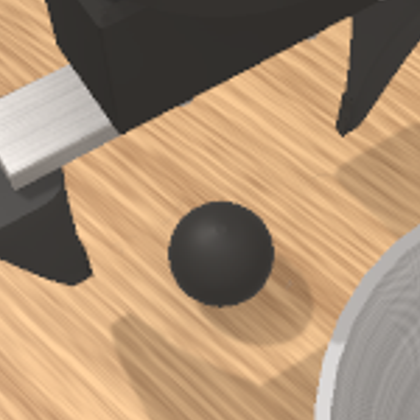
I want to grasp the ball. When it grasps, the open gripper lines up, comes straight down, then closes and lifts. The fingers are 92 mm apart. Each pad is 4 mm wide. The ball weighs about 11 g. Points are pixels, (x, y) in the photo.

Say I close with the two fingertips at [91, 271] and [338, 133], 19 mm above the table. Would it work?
No.
